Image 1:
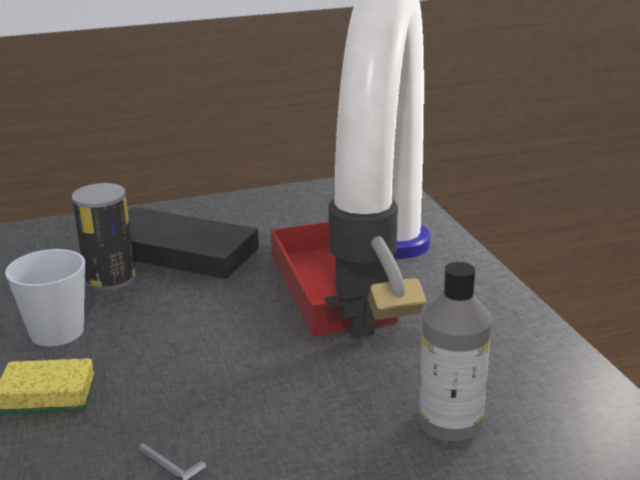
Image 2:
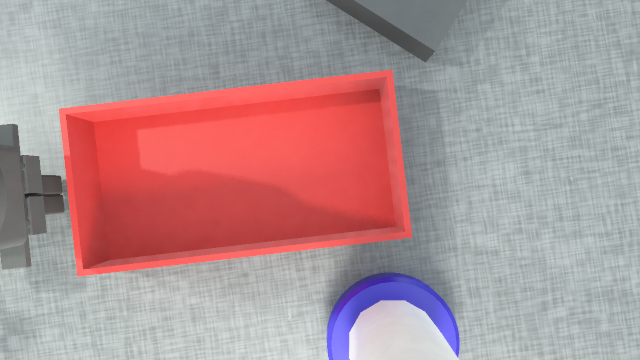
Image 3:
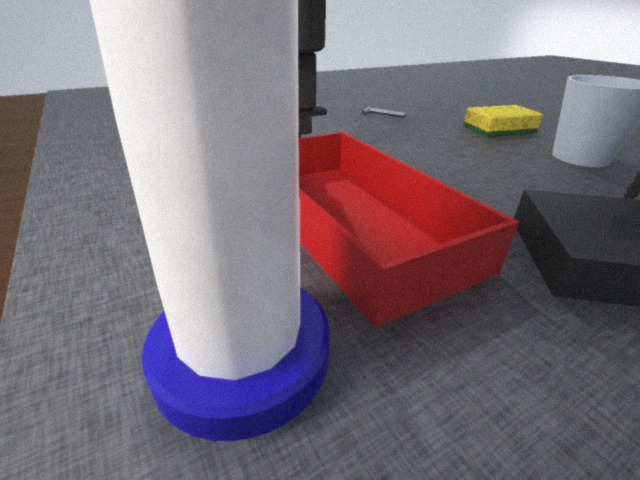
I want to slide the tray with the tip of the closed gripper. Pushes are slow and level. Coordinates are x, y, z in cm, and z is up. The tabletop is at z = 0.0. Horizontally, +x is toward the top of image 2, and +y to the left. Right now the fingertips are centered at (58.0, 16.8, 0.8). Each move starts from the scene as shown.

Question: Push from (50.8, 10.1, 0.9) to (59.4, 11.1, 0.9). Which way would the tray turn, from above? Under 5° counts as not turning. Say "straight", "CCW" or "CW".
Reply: CW

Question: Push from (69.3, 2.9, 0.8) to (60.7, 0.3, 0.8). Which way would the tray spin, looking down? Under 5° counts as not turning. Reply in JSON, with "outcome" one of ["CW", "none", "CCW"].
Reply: {"outcome": "CW"}

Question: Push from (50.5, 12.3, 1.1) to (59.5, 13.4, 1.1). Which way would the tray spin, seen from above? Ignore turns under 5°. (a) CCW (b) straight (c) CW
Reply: c

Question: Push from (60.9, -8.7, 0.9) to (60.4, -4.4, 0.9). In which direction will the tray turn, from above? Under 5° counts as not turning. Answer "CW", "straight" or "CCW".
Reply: straight

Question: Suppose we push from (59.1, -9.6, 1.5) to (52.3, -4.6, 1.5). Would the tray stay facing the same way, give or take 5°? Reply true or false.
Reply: false

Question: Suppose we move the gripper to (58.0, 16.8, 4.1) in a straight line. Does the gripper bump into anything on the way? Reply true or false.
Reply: false

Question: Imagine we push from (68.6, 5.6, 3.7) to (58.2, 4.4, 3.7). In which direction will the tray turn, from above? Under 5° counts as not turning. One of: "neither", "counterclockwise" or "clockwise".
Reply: counterclockwise

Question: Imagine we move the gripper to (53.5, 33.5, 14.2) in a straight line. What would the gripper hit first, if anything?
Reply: The bottle

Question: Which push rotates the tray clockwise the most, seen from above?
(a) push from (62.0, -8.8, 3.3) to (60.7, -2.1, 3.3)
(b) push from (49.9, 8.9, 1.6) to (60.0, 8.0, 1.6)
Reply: (b)

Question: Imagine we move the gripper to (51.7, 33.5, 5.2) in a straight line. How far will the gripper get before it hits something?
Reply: About 3.4 cm
